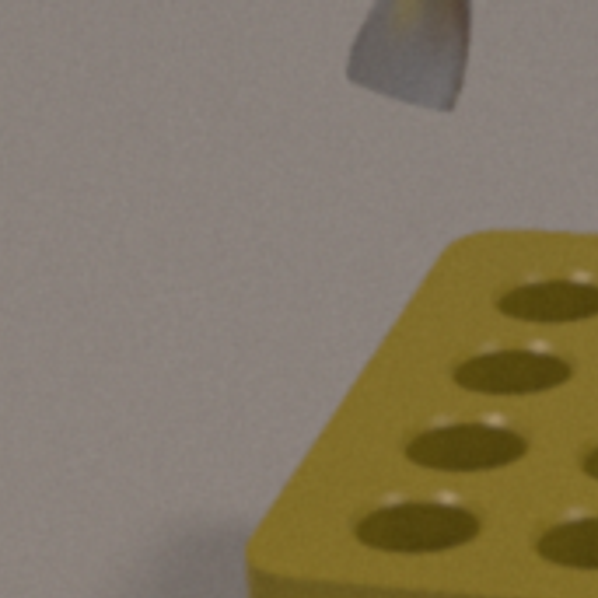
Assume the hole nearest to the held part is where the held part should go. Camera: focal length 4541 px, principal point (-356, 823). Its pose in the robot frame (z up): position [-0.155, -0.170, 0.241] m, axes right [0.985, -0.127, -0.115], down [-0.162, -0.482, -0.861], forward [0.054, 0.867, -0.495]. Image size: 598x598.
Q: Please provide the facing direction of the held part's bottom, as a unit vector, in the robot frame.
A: [-0.32, -0.03, -0.95]

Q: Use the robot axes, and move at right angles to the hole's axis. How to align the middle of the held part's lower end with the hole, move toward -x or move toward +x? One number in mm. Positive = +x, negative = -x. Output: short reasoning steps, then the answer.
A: Move to the right ≈ 0.3 mm, along [0.97, -0.26, 0.00]
Move away from the viewer ≈ -3.3 mm, along [0.26, 0.97, 0.00]
x: 0.3 × 0.97 + -3.3 × 0.26 = -0.6 mm
=> -0.6

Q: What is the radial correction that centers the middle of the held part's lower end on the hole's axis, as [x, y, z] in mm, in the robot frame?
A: [-0.5, -3.3, 0.0]

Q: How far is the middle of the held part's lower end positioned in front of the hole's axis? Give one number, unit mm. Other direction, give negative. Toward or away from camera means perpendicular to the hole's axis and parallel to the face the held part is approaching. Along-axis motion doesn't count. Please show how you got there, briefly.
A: Bottom at (398, 93), hole at (417, 521)
Gap along the axis ≈ 41.0 mm
Pushed straight in, it lands at (413, 505)
Its miss has a component of 15.9 px away from the viewer
Scale that way ≈ 4.81 px/mm
Offset = 15.9 / 4.81 = 3.3 mm
=> -3.3

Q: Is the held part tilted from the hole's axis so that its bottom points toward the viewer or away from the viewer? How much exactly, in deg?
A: Toward, 6°

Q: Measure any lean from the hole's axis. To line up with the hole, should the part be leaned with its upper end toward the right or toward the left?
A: Its upper end should be leaned toward the left.

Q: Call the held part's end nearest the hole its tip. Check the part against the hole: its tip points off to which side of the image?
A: Left

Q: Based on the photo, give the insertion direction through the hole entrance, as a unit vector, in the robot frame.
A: [0.00, 0.00, -1.00]

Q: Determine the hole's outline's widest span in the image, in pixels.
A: 125 px

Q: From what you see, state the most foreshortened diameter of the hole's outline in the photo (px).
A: 55 px

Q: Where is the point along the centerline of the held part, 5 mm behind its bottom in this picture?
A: (414, 40)

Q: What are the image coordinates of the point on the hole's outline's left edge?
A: (355, 524)

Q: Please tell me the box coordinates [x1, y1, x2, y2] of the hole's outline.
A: [355, 493, 479, 549]

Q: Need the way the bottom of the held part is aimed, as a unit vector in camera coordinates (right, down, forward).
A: [-0.21, 0.88, 0.43]
